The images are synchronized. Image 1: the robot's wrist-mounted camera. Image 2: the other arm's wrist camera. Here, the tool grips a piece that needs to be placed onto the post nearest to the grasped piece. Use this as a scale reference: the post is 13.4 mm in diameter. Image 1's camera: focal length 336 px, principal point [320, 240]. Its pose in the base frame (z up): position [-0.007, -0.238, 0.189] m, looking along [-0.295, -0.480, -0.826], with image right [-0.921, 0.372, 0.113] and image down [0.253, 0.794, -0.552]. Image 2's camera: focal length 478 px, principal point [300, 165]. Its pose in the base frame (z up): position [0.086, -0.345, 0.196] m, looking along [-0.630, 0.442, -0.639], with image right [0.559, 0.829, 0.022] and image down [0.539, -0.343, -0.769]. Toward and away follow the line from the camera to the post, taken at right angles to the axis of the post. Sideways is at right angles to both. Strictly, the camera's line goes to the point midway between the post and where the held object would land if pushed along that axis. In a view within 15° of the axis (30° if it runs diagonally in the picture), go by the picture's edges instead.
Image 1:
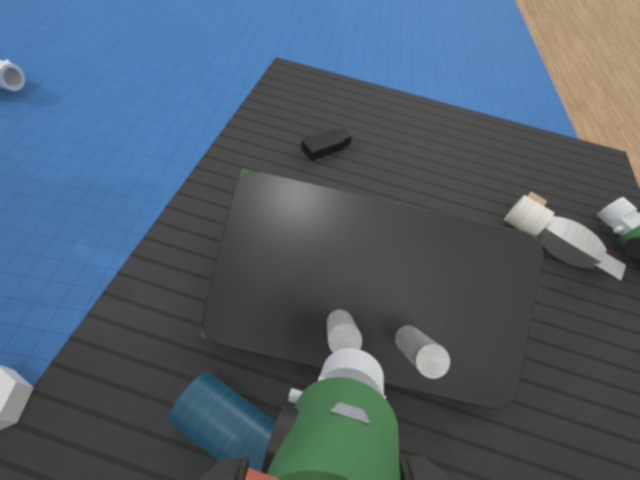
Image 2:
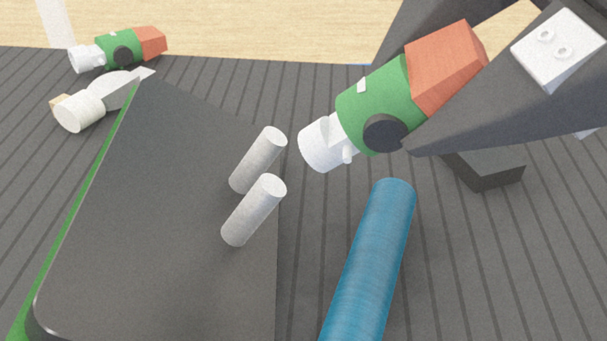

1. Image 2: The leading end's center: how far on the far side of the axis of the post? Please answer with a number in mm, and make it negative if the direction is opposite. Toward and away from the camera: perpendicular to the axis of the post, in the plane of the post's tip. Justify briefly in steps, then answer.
Image 2: leading end at [313, 151], post at [273, 184]
Image 1: leading end at [352, 376], post at [345, 340]
Let g be the gap along the axis, d the offset away from image 2's camera, and s the offset to the right in image 2
s ≈ 4.4 mm
In image 2 it looks 21.2 mm out along the axis: 0.81 g + 0.59 d - 0.01 s = 21.2
In image 1 it looks 11.4 mm out along the axis: 0.24 g + 0.78 d + 0.58 s = 11.4
Solving: g = 23.2 mm, d = 4.2 mm
Answer: 4.2
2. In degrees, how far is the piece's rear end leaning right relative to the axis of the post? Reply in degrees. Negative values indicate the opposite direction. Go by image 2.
17
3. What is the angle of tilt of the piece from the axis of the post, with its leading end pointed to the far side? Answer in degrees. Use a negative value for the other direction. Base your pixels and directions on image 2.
1
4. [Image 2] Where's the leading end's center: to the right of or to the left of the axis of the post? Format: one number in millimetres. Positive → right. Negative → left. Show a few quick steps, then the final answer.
Leading end at [313, 151], post at [273, 184]
Gap along the axis ≈ 23.3 mm
Pushed straight on, it lands at [284, 186]
Its miss has a component of 10.1 px right
Scale that way ≈ 2.3 px/mm
Offset = 10.1 / 2.3 = 4.4 mm
Answer: 4.4
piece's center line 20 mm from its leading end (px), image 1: [345, 418]
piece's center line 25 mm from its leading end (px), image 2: [362, 122]
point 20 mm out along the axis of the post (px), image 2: [298, 153]
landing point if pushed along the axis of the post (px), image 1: [347, 356]
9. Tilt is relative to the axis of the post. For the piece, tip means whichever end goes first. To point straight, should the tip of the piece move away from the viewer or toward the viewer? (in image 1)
away
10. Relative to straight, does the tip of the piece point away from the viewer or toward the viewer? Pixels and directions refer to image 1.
toward
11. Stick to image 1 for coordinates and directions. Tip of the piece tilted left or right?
Right
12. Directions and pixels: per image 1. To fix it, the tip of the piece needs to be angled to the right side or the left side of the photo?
It needs to be angled to the left side.
